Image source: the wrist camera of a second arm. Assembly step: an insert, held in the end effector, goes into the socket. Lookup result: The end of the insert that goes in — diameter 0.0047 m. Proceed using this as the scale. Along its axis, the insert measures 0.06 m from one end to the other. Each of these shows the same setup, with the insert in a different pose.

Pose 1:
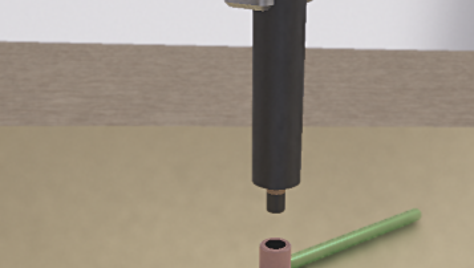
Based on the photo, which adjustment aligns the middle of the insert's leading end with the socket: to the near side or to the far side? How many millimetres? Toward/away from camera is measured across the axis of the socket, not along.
0.1 mm to the near side
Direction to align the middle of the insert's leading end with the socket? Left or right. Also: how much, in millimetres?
0.1 mm right
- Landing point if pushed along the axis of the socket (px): (274, 243)

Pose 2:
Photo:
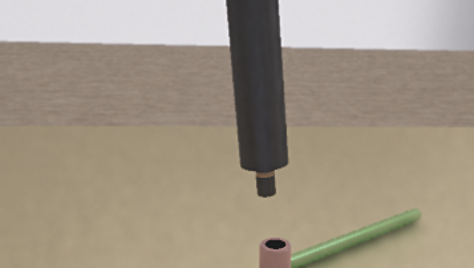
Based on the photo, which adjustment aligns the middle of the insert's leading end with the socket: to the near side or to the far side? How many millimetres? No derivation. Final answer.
1.8 mm to the near side
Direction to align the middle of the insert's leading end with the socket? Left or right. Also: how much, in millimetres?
2.4 mm right
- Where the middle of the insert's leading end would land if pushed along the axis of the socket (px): (266, 240)

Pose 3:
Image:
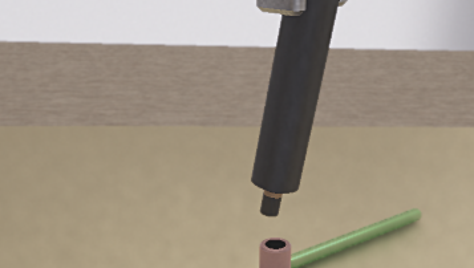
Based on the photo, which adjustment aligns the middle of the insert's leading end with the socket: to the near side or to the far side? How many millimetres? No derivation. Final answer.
0.4 mm to the far side
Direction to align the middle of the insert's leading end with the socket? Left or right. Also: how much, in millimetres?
1.7 mm right
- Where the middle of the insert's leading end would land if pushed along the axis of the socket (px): (268, 244)

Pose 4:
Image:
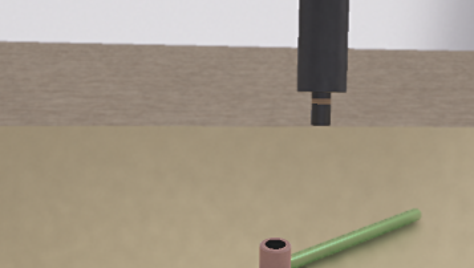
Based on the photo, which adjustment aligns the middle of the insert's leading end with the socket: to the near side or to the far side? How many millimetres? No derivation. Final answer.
3.6 mm to the near side
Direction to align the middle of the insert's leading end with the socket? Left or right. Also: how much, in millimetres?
9.9 mm left
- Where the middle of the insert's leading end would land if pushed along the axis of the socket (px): (315, 238)
